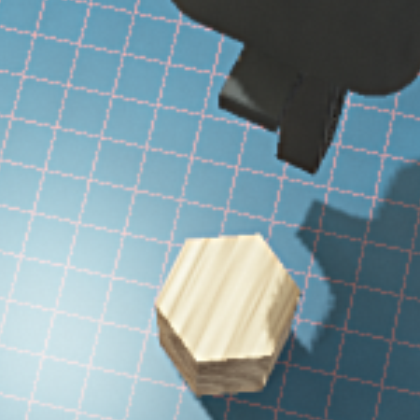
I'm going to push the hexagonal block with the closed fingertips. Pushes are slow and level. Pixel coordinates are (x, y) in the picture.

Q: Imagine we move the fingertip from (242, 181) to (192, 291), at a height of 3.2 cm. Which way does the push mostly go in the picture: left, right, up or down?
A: down

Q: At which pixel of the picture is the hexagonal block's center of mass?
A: (226, 319)

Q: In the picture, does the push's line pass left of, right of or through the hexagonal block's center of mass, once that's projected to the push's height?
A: Left of it

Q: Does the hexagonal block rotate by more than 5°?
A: Yes.
